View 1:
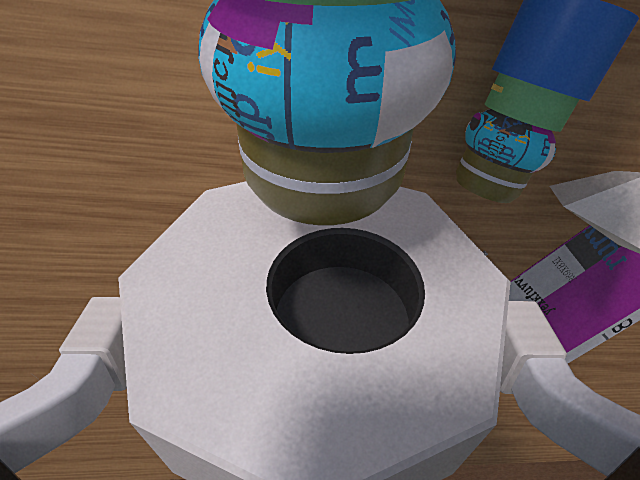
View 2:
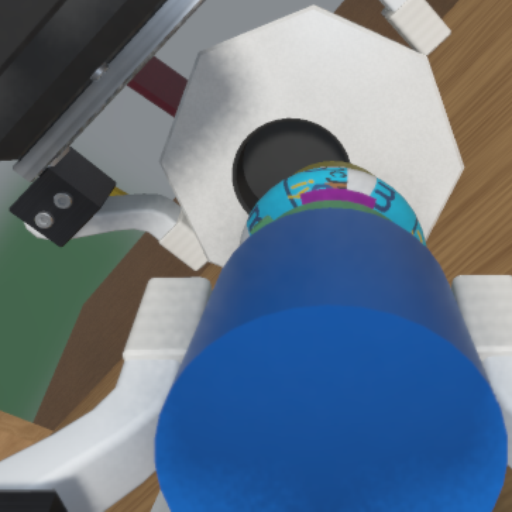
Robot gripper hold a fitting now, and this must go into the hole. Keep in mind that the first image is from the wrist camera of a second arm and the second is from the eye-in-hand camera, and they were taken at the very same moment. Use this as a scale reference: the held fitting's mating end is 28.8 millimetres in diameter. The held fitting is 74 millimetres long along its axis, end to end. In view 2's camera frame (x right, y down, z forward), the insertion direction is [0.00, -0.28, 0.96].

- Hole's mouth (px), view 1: [345, 282]
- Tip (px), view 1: [323, 178]
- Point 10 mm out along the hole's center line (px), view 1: [348, 247]
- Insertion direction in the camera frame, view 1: [-0.02, 0.70, 0.71]
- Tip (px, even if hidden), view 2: [333, 217]
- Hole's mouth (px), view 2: [292, 177]
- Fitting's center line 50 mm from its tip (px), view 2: [332, 338]
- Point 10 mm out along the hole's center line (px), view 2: [289, 189]
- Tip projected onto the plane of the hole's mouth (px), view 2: [333, 193]
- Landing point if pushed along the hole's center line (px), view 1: [321, 243]

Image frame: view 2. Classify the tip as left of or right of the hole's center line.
Right

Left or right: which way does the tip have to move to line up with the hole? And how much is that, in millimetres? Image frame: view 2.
Left, 11.1 mm

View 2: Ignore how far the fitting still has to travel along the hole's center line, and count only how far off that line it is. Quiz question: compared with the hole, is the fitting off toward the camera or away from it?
Away from it

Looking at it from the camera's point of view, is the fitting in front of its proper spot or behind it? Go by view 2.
behind
